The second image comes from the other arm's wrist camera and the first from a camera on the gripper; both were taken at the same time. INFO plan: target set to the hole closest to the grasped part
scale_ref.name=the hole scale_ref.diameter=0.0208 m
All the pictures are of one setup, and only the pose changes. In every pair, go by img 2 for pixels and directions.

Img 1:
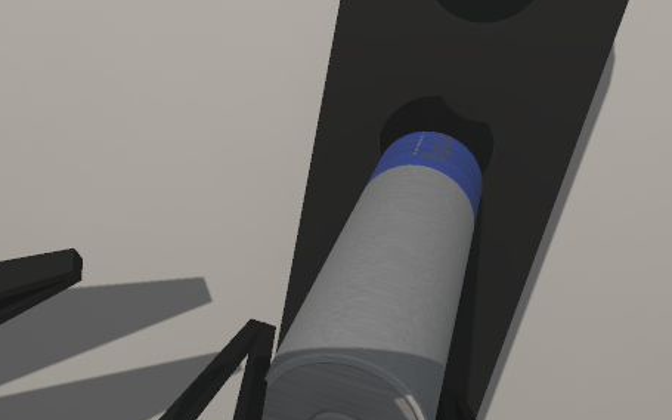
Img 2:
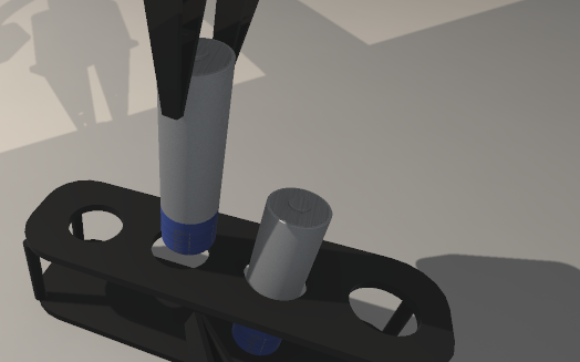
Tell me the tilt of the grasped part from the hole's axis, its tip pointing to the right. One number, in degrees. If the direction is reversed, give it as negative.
3
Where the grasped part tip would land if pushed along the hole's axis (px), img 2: [186, 250]

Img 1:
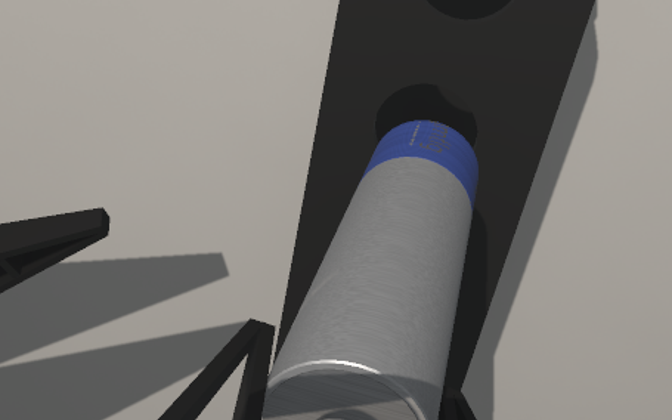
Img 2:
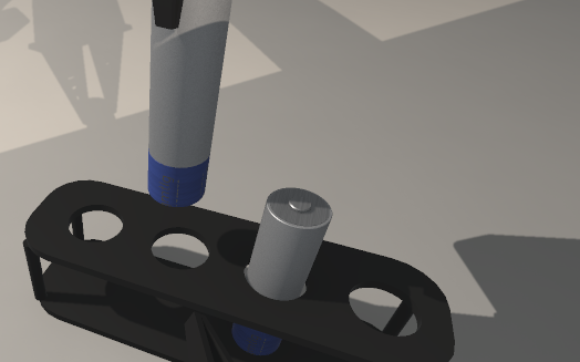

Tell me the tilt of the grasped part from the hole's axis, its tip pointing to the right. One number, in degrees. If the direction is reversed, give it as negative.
0
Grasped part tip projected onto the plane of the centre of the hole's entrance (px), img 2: [171, 242]
